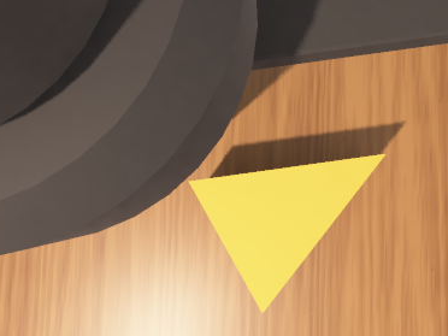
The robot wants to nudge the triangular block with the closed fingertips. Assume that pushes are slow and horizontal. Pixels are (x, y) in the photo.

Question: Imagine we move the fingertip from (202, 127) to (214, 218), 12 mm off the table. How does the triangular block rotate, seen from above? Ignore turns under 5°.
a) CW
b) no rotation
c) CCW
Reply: c
